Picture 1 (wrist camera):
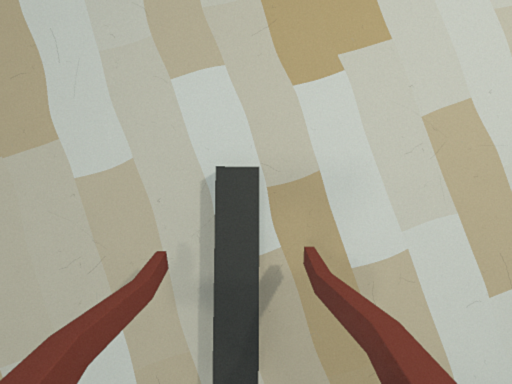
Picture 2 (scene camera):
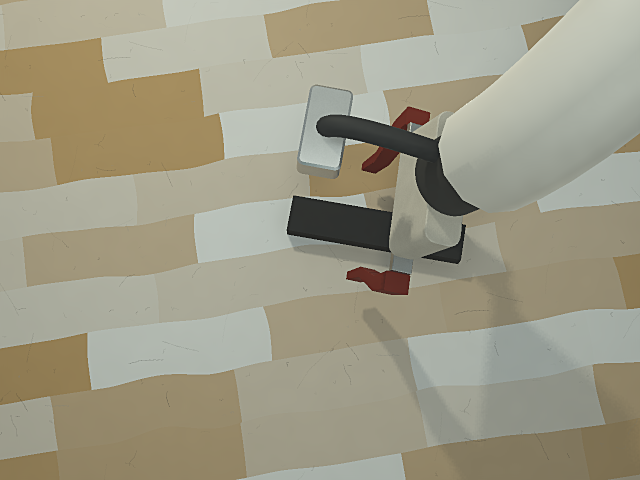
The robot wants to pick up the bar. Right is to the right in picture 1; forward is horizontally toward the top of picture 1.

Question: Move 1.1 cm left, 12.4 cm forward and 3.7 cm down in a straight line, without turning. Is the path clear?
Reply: No
